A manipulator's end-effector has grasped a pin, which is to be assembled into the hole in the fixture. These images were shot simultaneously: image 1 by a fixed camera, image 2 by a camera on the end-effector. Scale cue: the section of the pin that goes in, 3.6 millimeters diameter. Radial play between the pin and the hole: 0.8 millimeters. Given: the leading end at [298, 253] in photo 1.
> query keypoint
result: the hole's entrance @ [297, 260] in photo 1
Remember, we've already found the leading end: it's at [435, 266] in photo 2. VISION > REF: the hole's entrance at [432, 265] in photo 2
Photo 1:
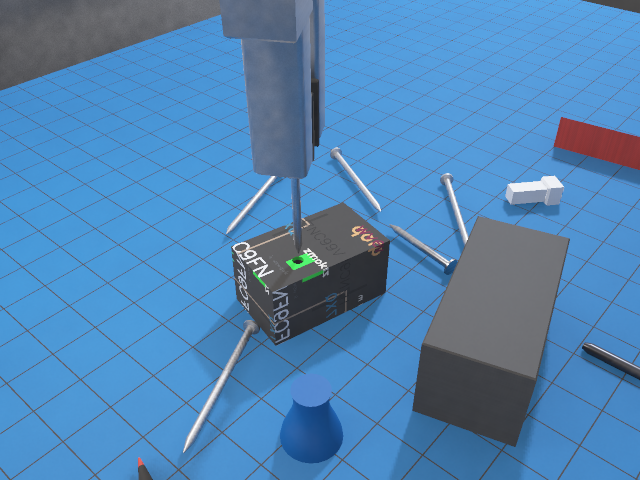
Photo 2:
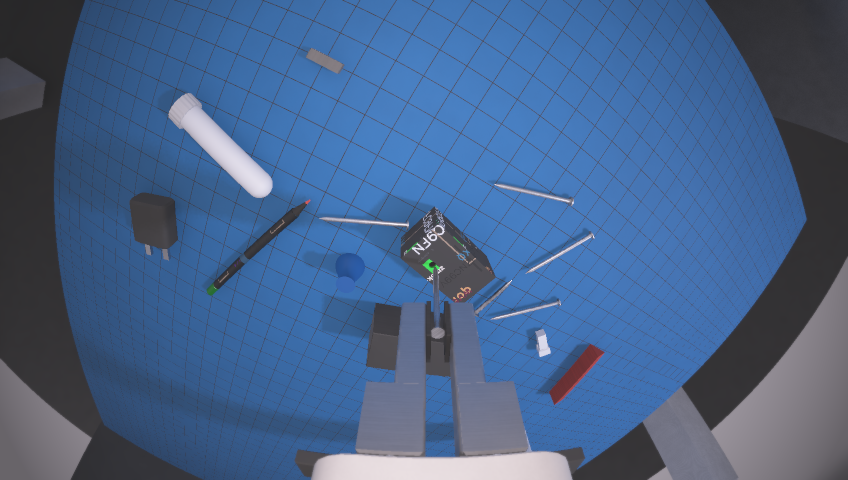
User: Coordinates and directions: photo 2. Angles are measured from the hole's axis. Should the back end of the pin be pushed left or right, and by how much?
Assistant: Right, 3.8°
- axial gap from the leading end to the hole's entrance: 3 mm
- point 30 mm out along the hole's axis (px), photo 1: [296, 203]
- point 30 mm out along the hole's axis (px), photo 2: [436, 289]
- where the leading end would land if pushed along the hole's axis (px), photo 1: [298, 257]
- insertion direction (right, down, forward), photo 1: [0.00, 0.79, 0.62]
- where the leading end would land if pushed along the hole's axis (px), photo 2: [434, 264]
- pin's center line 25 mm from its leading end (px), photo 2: [435, 287]
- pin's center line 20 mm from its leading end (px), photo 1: [297, 217]
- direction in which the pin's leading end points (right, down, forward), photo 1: [0.01, 0.74, 0.67]
